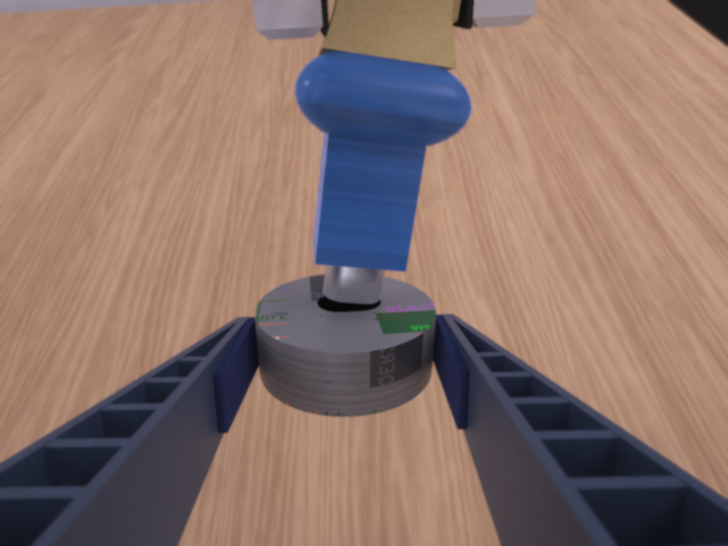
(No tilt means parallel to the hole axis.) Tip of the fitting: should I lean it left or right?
Right.
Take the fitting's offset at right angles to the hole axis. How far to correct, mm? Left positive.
0.7 mm
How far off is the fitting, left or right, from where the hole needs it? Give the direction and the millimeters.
0.7 mm right
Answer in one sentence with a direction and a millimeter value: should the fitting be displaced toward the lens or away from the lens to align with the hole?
It should be displaced 1.4 mm away from the lens.
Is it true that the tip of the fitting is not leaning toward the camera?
No
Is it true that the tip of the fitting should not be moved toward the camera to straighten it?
Yes
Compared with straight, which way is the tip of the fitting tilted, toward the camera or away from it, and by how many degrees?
Toward the camera, 3°
